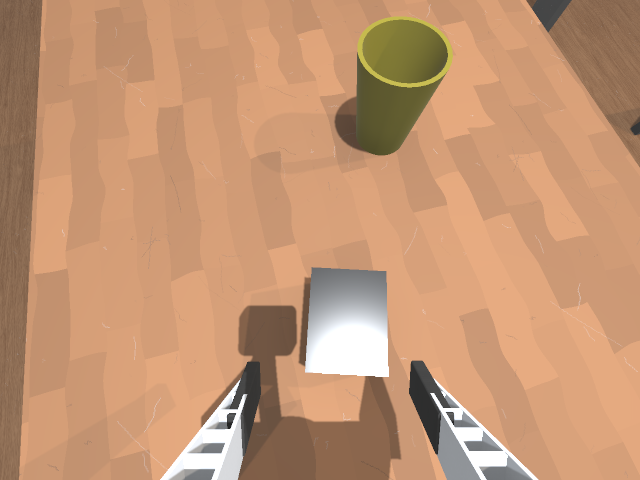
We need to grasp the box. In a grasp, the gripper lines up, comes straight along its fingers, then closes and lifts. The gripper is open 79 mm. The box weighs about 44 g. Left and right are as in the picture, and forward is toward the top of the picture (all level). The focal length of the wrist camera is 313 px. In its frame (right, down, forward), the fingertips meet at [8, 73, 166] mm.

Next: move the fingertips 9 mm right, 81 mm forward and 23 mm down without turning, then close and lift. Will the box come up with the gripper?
No
